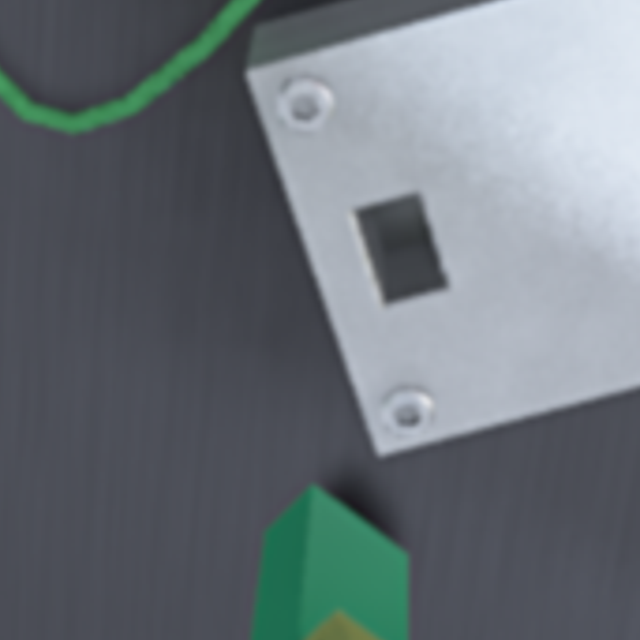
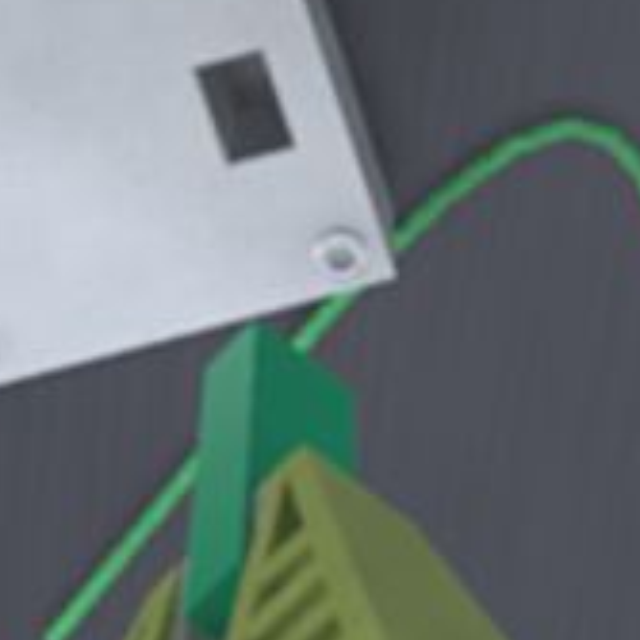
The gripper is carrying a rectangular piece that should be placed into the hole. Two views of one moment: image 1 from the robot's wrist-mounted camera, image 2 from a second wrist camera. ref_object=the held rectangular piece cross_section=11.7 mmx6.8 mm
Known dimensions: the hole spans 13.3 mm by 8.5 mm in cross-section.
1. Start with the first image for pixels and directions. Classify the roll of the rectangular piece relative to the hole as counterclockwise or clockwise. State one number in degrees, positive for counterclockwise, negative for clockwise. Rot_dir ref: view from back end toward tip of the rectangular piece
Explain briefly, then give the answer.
Across its tip, its midline runs from (288, 507) to (384, 578)
Matched to the hole, that would run from (318, 491) to (355, 593)
So it's rolled about 32° counterclockwise
=> 32
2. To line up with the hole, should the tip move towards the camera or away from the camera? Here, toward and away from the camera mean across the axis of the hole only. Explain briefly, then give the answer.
The first image: tip at (337, 543), hole at (401, 251)
The second image: tip at (280, 379), hole at (244, 110)
Let g be the gap along the axis, d the offset away from the first image's camera, and s the offset to the right in the first image
s ≈ -6.4 mm
In the first image it looks 27.1 mm out along the axis: 0.4 g + 0.92 d + 0.03 s = 27.1
In the second image it looks 23.9 mm out along the axis: 0.41 g - 0.9 d + 0.1 s = 23.9
Solving: g = 63.9 mm, d = 1.9 mm
=> towards
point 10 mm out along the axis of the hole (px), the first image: (401, 285)
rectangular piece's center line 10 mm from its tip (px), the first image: (332, 605)
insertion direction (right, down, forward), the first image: [-0.06, -0.40, 0.91]
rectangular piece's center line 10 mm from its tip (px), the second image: (278, 439)
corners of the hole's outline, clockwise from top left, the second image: (193, 70), (261, 51), (295, 148), (228, 167)
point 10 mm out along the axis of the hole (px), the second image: (240, 145)
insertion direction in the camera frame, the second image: [-0.06, -0.40, 0.91]
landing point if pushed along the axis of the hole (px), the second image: (298, 94)
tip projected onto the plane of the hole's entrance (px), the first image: (349, 266)
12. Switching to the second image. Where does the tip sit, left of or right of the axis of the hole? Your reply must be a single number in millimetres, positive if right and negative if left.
6.2
